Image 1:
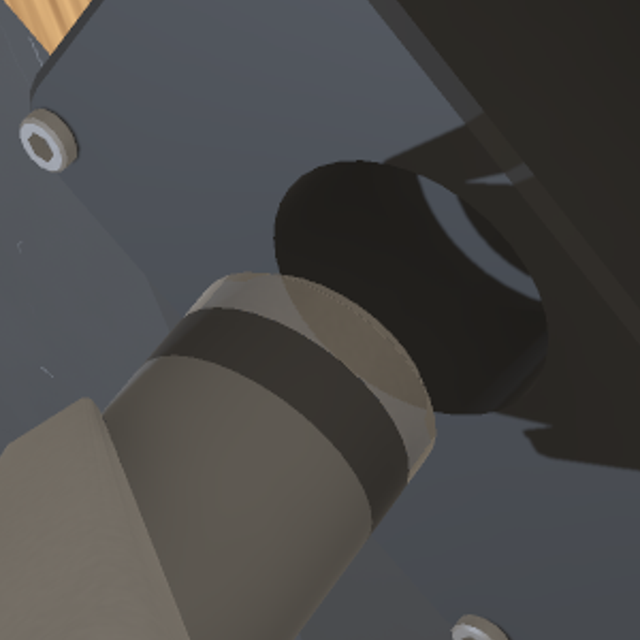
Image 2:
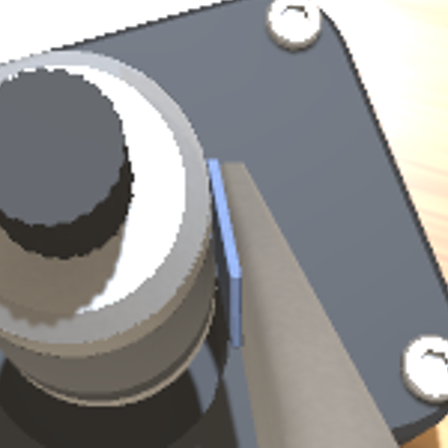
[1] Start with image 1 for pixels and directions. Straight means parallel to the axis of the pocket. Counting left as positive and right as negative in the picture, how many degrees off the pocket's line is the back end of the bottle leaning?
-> -3.6°

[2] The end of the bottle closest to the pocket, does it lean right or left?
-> It leans left.

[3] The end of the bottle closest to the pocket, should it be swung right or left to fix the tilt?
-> It should be swung right.

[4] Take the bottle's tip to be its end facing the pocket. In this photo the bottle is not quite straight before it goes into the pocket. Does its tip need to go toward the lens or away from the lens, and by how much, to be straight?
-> Away from the lens, 2.3°

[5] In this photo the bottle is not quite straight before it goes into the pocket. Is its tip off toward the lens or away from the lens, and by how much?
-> Toward the lens, 2.3°

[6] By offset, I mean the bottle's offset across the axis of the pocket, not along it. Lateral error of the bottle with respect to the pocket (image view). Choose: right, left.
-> Left

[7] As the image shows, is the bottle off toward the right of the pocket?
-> No

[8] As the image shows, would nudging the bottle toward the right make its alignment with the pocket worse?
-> No

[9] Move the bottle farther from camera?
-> No

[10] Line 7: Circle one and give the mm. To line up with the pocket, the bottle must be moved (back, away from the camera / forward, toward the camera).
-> Forward, toward the camera, 2.1 mm
